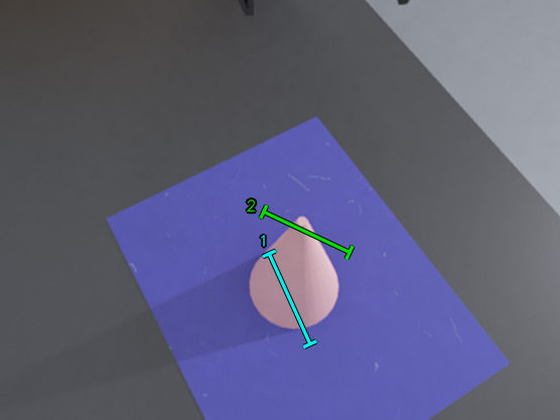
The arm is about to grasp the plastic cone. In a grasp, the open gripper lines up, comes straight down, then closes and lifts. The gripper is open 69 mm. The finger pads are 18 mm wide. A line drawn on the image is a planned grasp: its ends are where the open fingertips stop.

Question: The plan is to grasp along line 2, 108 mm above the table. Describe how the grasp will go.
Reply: It's held firmly, and lifts cleanly.
